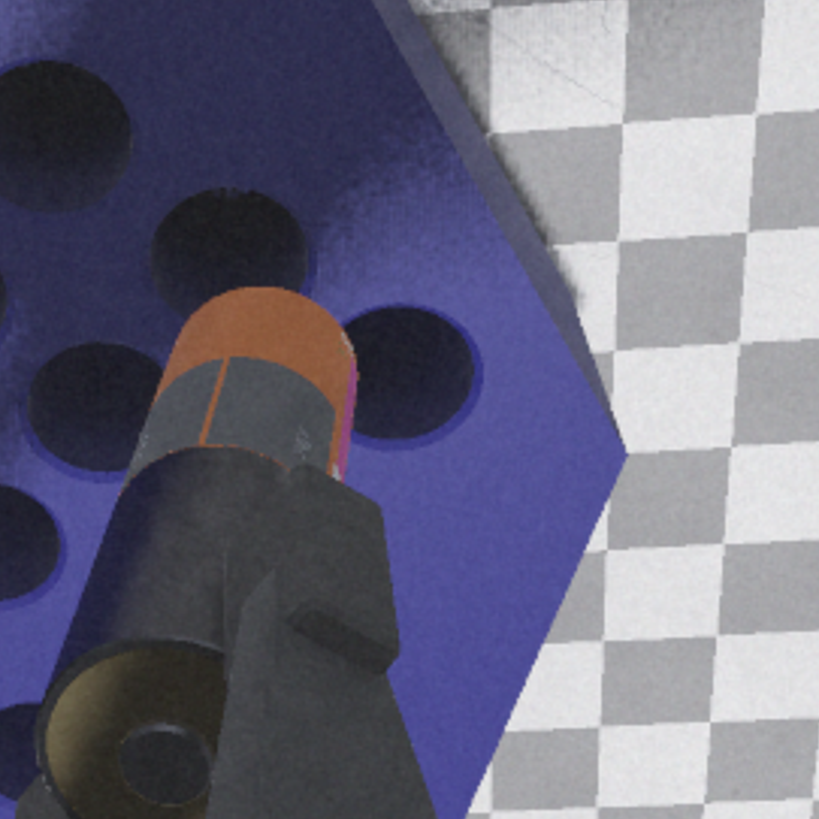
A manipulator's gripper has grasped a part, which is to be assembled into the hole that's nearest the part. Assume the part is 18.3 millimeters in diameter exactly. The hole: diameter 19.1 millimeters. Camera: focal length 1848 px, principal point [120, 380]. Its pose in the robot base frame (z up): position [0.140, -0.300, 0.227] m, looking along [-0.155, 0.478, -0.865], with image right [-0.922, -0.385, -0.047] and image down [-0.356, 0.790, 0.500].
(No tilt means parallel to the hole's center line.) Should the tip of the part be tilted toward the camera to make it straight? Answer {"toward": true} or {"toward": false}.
{"toward": true}
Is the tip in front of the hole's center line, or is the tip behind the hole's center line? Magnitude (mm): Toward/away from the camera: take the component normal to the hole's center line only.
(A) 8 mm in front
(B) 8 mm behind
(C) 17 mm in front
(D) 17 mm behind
A
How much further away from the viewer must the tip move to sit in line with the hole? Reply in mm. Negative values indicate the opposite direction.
8
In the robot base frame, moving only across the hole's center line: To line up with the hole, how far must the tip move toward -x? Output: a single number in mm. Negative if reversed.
0
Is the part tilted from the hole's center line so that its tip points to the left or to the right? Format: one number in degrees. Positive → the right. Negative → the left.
7
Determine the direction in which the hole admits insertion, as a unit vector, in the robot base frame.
[0.00, 0.00, -1.00]
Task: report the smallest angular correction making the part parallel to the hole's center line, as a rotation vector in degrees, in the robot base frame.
[-3, -9, 0]
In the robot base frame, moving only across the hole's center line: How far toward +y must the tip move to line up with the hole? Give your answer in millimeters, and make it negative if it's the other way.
9
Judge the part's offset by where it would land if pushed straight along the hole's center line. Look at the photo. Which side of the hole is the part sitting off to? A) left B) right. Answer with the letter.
B
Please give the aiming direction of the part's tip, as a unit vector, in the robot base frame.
[-0.15, 0.05, -0.99]
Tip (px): [264, 372]
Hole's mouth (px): [228, 264]
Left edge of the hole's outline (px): [148, 266]
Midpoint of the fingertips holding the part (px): [189, 663]
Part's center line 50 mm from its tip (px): [197, 638]
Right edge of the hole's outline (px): [308, 262]
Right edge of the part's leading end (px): [357, 374]
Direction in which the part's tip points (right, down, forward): [0.17, -0.40, 0.90]
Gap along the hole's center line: 41 mm
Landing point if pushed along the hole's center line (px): [257, 200]
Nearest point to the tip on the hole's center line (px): [230, 444]
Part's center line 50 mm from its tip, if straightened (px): [277, 704]
